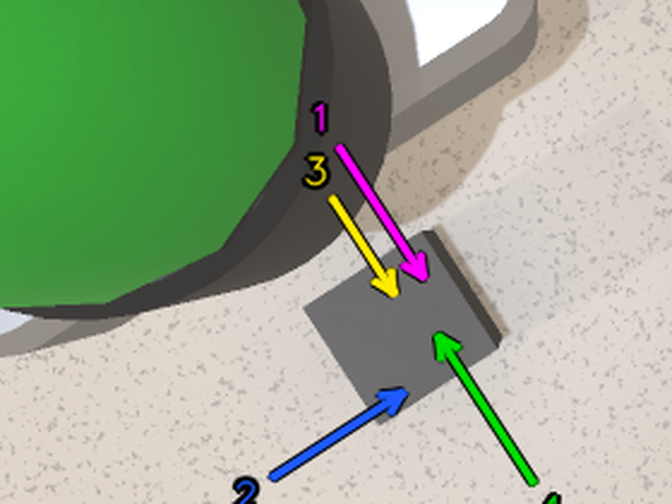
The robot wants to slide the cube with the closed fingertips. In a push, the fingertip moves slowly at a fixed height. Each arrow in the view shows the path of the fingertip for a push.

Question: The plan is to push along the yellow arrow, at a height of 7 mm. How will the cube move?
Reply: It slides along with almost no turn.
